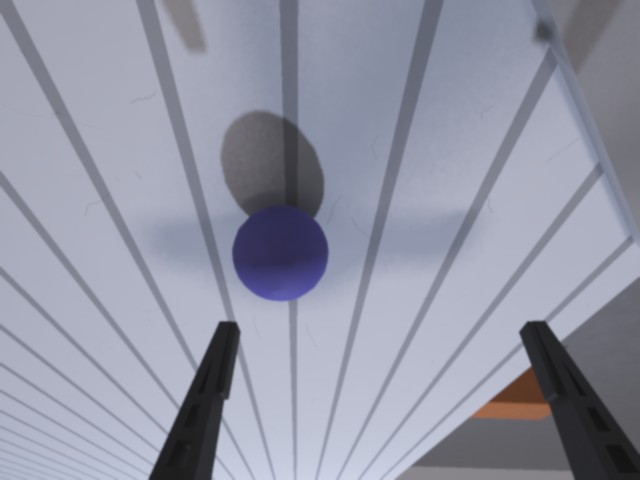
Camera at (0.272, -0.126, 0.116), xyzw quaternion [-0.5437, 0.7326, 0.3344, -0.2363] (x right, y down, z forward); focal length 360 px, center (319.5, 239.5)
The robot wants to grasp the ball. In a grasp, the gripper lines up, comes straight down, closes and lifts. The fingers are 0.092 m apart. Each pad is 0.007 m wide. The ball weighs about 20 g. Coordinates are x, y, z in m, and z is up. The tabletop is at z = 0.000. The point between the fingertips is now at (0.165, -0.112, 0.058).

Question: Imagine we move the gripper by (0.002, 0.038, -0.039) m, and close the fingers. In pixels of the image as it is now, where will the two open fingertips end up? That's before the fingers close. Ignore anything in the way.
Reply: (171, 251) and (389, 249)

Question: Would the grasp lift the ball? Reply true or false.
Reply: true
